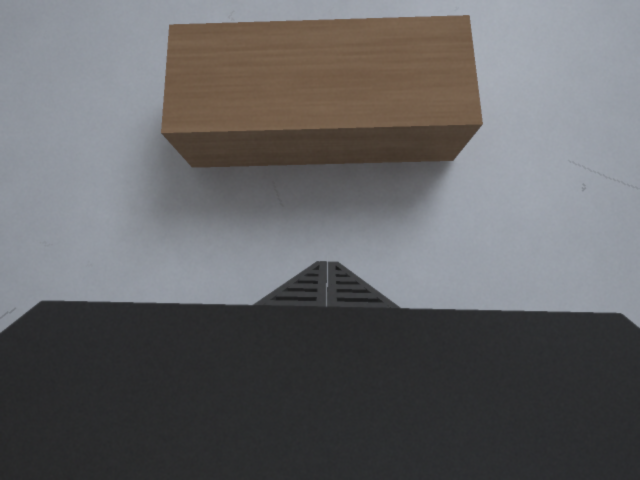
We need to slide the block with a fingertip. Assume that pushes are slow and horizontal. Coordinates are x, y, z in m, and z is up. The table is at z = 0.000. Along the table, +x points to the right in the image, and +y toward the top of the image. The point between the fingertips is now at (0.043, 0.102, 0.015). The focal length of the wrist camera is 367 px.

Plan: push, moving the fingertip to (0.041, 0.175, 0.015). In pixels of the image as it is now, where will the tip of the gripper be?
(321, 92)

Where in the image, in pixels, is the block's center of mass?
(320, 97)

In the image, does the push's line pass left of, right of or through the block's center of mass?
Through it

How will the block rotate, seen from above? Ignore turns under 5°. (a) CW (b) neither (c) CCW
b
